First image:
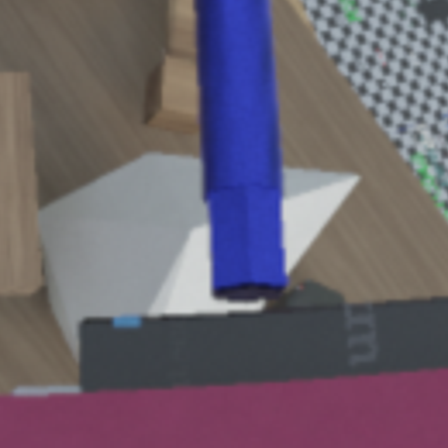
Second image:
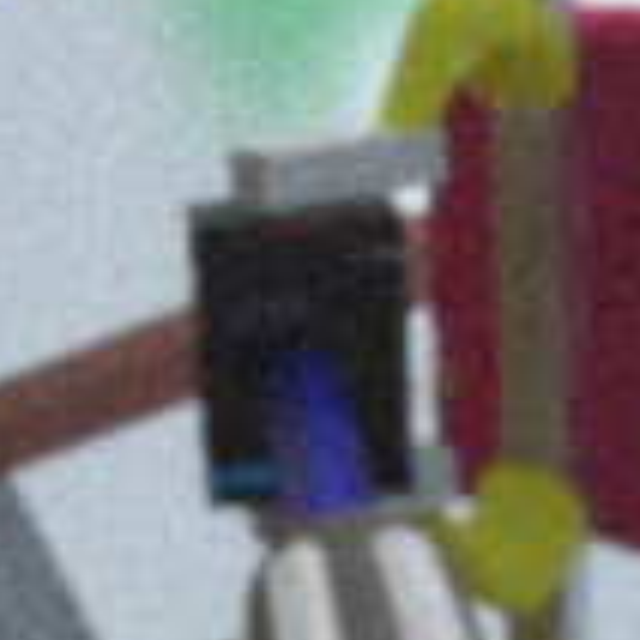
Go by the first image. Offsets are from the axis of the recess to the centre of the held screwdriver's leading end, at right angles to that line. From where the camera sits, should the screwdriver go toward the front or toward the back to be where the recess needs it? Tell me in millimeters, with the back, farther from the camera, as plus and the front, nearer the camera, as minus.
+3.4 mm
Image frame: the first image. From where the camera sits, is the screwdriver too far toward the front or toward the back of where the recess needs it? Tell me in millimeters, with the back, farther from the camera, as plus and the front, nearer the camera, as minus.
-3.4 mm
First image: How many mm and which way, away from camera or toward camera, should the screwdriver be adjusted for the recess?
3.4 mm away from the camera.
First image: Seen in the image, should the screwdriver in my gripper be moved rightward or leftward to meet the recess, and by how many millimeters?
Rightward, 0.6 mm
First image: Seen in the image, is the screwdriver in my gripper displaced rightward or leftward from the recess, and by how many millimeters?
Leftward, 0.6 mm
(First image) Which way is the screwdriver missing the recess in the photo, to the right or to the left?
It's missing it to the left.
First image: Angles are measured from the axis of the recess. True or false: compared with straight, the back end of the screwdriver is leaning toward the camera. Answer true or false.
false
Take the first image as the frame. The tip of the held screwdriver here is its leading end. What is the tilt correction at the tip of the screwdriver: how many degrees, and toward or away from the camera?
2.2° away from the camera
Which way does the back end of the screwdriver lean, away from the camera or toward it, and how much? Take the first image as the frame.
Away from the camera, 2.2 degrees.
